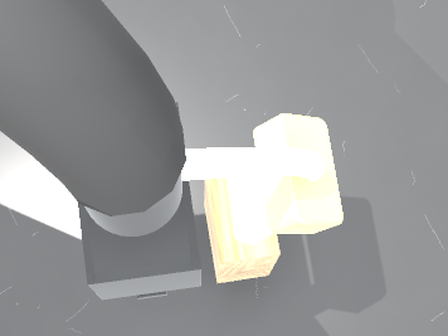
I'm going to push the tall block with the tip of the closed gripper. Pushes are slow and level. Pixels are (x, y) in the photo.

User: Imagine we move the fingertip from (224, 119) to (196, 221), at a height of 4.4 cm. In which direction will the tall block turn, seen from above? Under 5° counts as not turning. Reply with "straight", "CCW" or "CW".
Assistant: CCW
